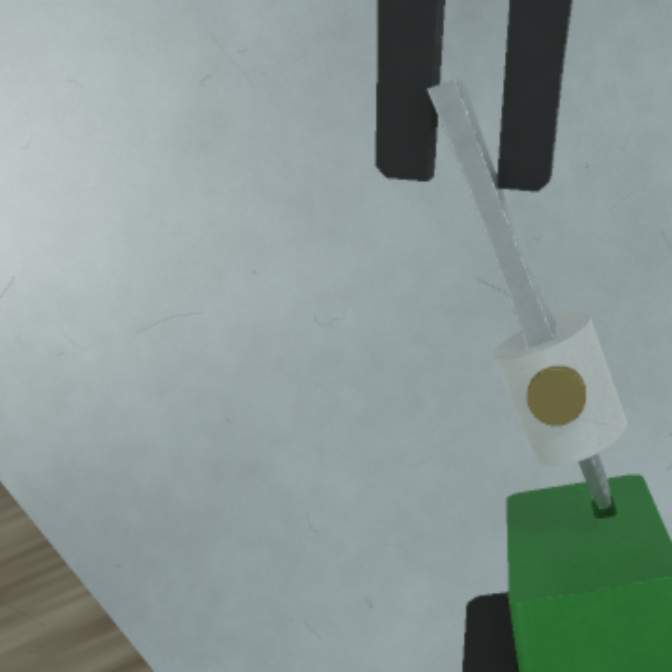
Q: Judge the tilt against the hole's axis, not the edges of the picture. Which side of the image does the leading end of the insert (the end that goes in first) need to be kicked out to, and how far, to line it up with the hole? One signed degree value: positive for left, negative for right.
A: 13°
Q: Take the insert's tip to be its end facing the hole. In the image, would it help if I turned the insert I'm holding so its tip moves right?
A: No
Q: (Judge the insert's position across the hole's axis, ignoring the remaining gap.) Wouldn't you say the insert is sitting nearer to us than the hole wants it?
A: Yes
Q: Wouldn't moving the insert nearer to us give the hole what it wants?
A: No
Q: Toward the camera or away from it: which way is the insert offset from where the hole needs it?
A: Toward
